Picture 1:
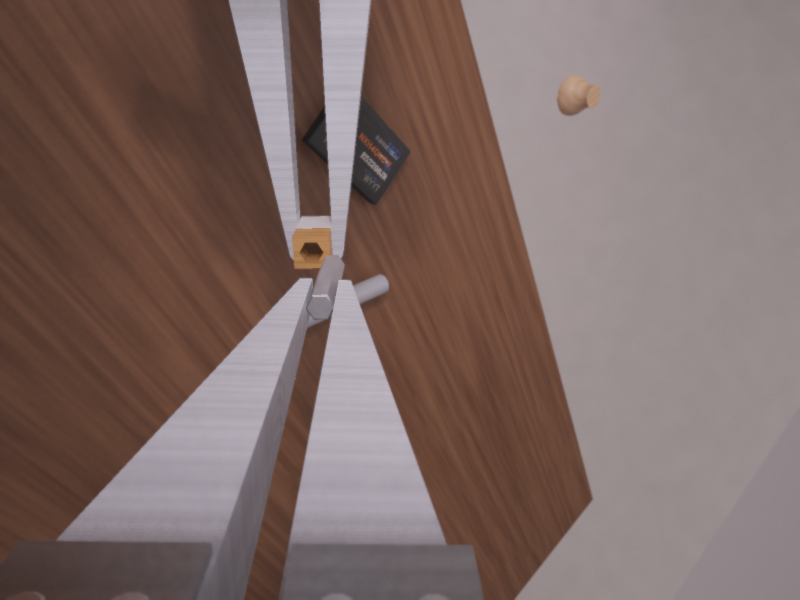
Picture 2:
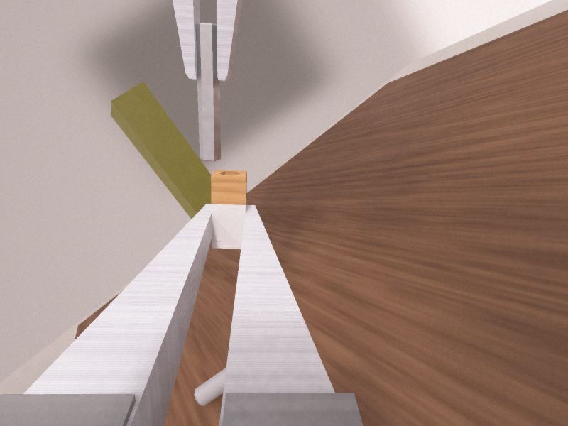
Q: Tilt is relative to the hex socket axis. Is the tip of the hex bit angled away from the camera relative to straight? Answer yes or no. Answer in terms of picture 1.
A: yes
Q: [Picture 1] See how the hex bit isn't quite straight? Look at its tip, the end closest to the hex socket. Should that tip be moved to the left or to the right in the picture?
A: Left
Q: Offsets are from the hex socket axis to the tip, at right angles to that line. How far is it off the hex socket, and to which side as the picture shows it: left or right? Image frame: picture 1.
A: 6.9 mm to the right
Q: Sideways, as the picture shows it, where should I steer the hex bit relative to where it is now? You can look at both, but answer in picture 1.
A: Further left
